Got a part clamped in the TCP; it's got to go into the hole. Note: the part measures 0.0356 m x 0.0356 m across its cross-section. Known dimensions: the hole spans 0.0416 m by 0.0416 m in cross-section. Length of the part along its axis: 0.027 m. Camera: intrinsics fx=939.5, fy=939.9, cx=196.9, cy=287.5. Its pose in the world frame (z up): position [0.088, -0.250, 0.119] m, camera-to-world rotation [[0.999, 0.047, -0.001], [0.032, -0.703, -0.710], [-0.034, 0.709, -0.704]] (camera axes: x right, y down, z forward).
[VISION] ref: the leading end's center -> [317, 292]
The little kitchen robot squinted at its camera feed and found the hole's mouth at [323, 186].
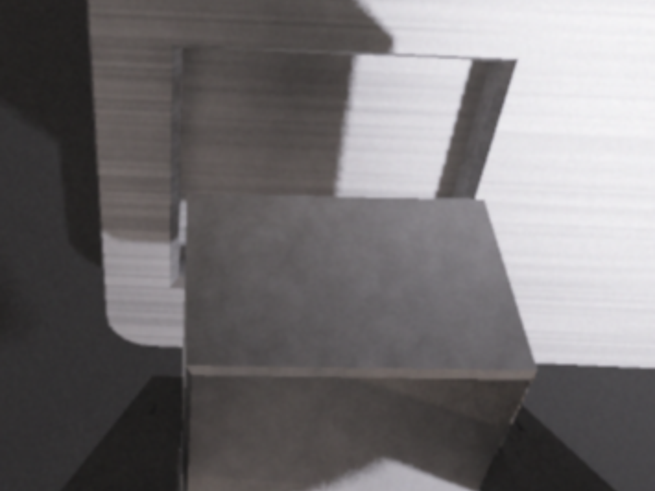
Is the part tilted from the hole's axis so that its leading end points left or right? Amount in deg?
2° left

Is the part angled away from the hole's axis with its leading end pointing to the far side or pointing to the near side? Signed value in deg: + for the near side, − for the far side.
3

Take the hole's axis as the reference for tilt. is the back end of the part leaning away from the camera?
yes

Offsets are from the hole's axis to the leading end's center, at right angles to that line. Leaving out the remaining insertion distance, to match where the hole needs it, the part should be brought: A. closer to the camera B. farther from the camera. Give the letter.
A

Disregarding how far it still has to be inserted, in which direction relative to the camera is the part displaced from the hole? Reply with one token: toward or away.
away

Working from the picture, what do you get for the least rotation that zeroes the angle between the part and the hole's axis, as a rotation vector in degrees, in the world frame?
[-2, -2, 0]

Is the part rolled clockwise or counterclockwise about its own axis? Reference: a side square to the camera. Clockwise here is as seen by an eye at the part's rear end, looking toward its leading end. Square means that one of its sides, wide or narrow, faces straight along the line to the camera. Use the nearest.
clockwise

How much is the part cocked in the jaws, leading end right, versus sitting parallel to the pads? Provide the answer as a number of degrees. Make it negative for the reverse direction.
-2

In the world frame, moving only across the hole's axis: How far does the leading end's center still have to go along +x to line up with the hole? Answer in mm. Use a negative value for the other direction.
1.4

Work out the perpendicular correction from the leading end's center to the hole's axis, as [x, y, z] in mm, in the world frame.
[1.4, 3.8, 0.0]
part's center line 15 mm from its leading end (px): [328, 383]
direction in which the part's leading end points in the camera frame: [0.00, -0.74, 0.67]
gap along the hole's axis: 17.9 mm
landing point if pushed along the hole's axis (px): [310, 206]
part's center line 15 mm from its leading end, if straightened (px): [324, 380]
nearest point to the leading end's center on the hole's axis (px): [332, 273]
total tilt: 3°
